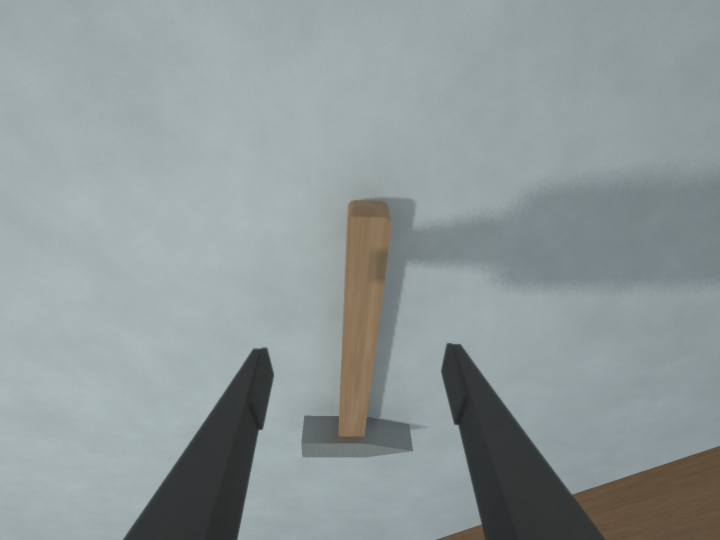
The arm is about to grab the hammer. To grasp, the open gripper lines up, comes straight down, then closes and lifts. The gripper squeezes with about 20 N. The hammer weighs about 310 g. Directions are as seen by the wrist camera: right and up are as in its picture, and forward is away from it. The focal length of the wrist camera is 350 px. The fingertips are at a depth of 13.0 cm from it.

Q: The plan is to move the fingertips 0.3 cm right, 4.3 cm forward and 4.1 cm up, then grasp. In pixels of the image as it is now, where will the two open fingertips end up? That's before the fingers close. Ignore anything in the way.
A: (298, 255) and (428, 253)

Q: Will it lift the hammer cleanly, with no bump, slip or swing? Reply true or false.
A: false

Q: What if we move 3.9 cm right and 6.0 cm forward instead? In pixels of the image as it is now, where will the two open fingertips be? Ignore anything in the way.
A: (370, 332) and (488, 329)

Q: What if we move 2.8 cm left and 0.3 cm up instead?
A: (196, 353) and (369, 349)

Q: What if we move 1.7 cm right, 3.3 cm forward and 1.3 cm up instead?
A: (326, 314) and (463, 311)

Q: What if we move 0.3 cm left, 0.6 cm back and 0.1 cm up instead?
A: (257, 362) and (438, 358)

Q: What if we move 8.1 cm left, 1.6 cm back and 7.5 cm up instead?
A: (9, 143) and (207, 140)

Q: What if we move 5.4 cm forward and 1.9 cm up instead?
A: (297, 298) and (418, 296)

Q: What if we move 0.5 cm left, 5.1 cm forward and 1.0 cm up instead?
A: (286, 315) and (410, 312)

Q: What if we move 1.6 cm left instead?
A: (227, 361) and (400, 357)
